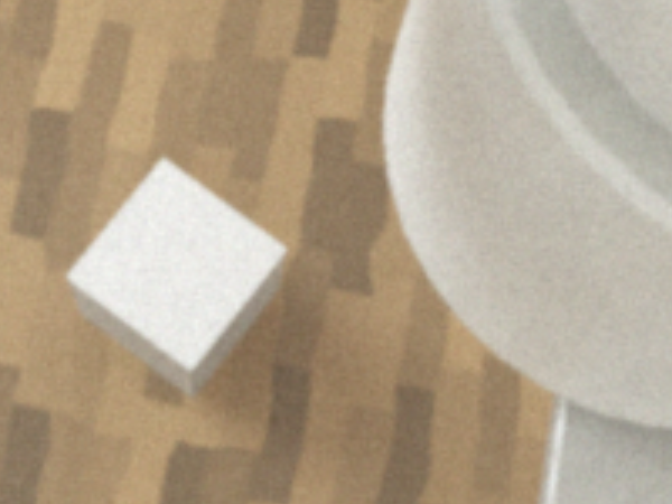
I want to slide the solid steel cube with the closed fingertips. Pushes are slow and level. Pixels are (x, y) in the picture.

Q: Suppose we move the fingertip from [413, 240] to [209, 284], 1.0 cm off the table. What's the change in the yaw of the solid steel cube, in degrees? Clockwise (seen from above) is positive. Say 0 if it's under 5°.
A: 7
